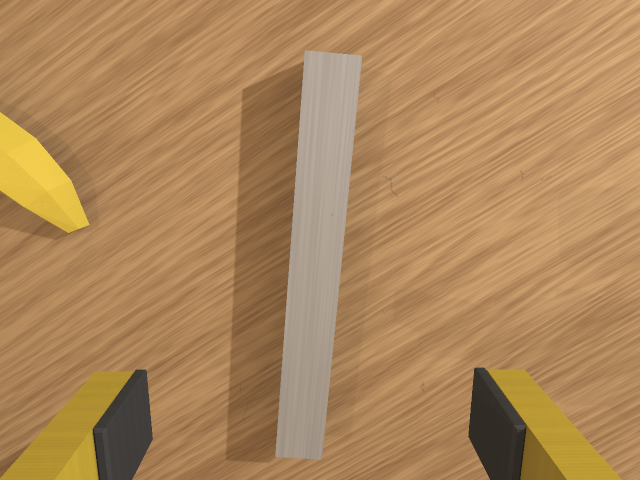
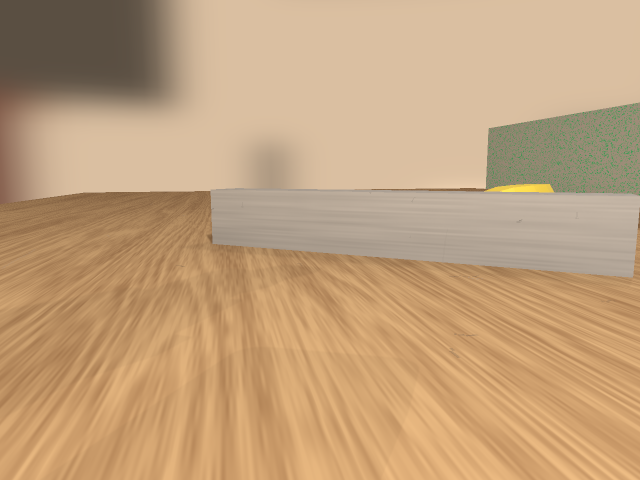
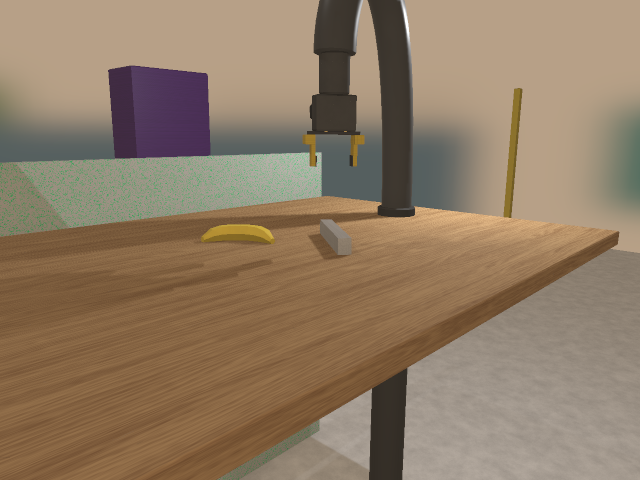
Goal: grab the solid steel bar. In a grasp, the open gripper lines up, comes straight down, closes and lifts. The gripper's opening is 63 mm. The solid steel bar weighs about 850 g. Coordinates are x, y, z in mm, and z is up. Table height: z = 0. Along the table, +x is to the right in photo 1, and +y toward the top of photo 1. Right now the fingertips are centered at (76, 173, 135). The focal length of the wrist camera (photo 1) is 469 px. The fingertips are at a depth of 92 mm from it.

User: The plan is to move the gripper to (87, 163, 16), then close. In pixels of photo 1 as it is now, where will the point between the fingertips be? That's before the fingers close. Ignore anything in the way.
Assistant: (336, 272)

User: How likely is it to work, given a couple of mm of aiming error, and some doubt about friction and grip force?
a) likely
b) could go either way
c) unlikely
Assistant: a
